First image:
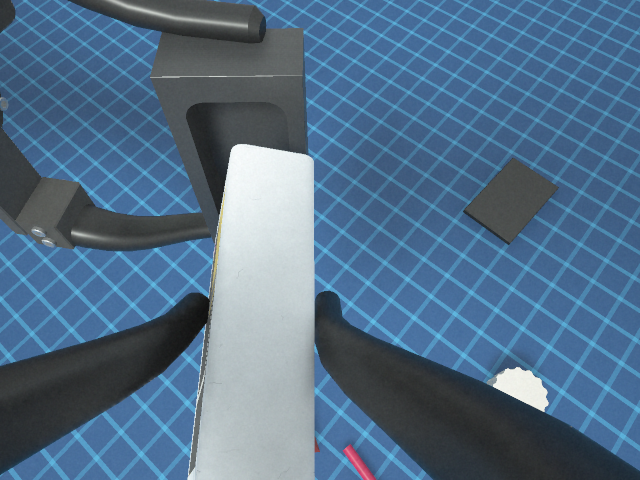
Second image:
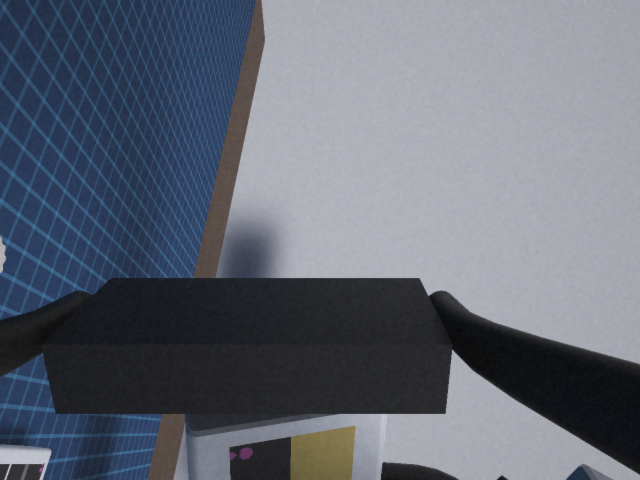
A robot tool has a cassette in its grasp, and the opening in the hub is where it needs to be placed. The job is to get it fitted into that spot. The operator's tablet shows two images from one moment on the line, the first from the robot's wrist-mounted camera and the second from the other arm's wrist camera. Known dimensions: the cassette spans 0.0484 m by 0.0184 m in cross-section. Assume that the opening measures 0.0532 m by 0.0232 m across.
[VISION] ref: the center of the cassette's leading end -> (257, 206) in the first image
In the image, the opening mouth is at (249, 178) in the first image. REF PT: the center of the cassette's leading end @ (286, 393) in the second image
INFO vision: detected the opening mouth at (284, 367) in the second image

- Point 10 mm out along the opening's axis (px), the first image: (246, 208)
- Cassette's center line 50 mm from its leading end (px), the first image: (244, 408)
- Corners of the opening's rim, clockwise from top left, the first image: (180, 102), (285, 101), (296, 230), (223, 231)
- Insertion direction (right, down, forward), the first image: [-0.01, -0.85, 0.52]
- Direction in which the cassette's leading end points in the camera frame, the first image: [-0.01, -0.87, 0.49]
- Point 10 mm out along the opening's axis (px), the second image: (285, 403)
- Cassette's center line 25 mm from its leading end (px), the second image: (285, 473)
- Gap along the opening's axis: 9 mm
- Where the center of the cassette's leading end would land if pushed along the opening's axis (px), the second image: (285, 360)
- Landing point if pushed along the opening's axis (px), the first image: (260, 177)
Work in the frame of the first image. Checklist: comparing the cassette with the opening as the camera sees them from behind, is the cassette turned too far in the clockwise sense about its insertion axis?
Yes
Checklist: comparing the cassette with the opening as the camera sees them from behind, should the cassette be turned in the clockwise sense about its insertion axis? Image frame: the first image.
No
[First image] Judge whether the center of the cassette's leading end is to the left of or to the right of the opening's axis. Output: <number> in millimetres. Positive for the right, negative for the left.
+3
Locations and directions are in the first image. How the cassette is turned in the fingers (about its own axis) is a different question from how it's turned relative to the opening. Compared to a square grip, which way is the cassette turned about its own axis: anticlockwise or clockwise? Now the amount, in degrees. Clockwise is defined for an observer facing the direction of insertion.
Clockwise, 15.9°
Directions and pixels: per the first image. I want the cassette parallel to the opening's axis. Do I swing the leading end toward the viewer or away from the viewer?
Away
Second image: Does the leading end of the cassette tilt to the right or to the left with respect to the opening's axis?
Right
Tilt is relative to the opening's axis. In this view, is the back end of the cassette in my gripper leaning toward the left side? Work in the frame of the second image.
Yes
